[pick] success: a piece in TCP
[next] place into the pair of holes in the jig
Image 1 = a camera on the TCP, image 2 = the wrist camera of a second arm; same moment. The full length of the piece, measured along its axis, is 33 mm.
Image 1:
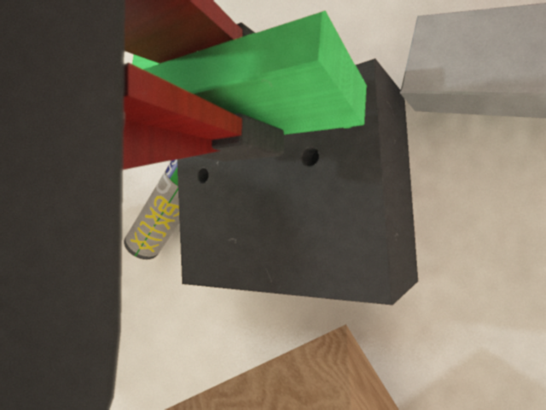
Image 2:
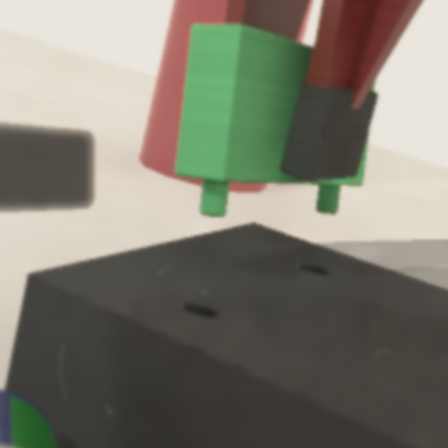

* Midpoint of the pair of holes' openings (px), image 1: x=250, y=167
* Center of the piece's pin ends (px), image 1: x=271, y=130
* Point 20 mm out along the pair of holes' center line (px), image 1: x=208, y=159
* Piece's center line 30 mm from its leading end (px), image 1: x=202, y=79
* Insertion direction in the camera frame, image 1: [0.57, 0.01, 0.82]
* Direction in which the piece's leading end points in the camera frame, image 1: [0.51, 0.18, 0.84]
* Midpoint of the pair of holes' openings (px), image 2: x=263, y=286
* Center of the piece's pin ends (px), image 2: x=274, y=215
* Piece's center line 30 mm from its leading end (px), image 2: x=293, y=62
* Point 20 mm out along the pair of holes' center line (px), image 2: x=290, y=181
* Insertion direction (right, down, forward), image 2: [-0.20, 0.96, 0.21]
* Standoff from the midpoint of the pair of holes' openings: 9.6 mm
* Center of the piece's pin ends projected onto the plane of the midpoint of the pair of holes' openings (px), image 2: x=263, y=260
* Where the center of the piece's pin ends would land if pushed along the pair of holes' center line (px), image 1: x=288, y=136

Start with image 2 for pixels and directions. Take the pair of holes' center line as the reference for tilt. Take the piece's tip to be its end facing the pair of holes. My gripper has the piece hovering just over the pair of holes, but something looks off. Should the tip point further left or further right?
Further left.

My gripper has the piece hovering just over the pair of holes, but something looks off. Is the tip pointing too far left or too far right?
Too far right.

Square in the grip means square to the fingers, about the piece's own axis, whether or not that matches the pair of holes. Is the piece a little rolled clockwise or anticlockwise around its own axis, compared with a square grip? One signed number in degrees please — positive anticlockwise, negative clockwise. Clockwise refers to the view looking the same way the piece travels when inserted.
0

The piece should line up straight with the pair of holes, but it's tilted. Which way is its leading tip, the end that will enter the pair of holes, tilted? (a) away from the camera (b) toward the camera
b

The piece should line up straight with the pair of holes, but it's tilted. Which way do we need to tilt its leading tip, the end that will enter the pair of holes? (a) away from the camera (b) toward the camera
a

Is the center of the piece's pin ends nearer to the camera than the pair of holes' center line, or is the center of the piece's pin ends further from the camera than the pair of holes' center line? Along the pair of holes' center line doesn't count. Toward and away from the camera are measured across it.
Further

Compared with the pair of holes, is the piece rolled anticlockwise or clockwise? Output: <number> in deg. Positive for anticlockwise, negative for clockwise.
-4

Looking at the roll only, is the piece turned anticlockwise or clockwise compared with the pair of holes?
Clockwise
